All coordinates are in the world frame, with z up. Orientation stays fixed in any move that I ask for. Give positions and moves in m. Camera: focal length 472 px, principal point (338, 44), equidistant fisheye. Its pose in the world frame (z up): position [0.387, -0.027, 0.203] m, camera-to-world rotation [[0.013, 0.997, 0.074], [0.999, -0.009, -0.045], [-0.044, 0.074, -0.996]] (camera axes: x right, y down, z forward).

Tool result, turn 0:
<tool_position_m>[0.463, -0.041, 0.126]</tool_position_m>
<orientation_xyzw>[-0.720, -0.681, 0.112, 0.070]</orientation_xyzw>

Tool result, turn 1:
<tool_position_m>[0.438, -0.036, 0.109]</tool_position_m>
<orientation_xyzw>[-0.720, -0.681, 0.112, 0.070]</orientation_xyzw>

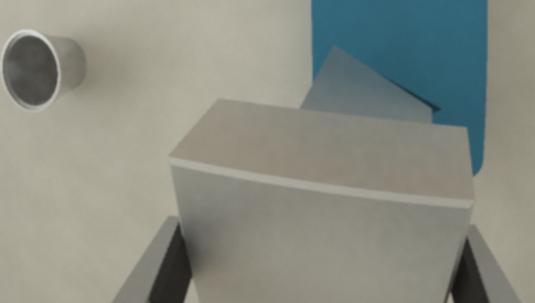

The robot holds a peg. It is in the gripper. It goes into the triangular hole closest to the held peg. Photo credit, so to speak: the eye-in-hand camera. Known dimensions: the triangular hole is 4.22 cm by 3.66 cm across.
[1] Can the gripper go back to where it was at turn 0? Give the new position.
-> [0.463, -0.041, 0.126]

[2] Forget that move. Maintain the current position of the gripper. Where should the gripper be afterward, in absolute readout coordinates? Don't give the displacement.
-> [0.438, -0.036, 0.109]

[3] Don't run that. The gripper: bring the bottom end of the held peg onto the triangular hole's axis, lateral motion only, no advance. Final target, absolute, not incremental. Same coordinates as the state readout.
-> [0.444, -0.030, 0.109]
